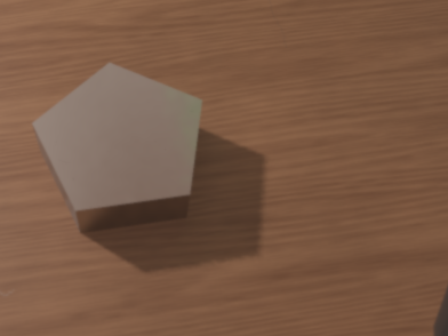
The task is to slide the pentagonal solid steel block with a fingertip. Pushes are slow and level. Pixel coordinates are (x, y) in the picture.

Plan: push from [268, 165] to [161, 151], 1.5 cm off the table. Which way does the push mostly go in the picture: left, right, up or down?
left

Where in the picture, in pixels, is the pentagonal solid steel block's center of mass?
[122, 148]

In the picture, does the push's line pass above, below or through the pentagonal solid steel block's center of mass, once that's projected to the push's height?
Through it

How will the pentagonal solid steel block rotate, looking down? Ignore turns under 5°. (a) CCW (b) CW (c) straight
c
